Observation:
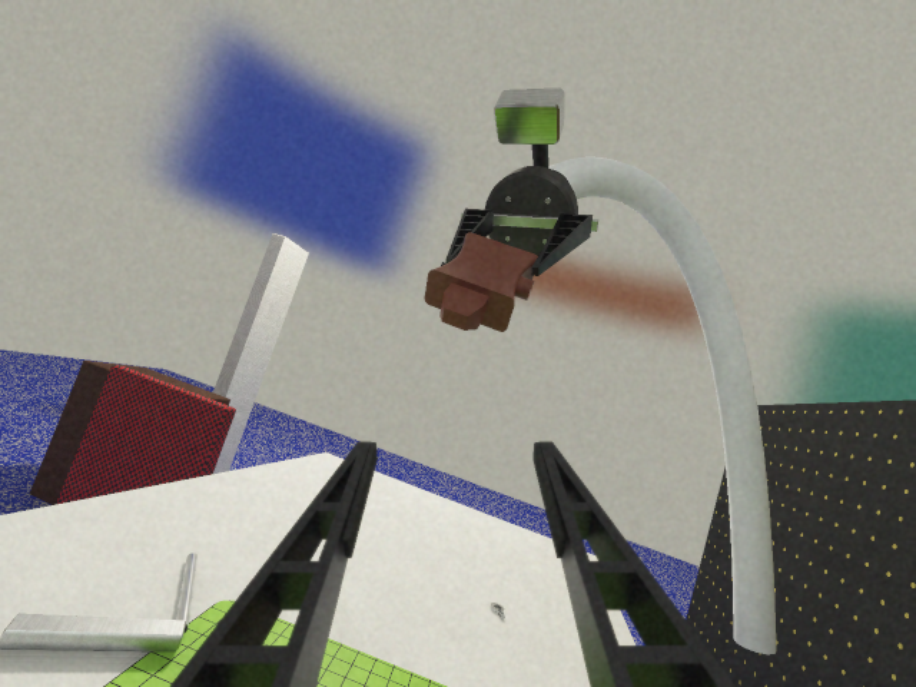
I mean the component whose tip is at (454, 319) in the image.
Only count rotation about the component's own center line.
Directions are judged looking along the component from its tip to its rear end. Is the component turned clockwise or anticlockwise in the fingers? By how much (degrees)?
Clockwise, 14.6°

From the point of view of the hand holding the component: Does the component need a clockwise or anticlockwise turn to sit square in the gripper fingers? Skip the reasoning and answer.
Clockwise

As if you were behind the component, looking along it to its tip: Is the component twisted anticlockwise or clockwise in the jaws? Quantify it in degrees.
Anticlockwise, 14.6°

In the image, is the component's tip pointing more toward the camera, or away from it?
Toward
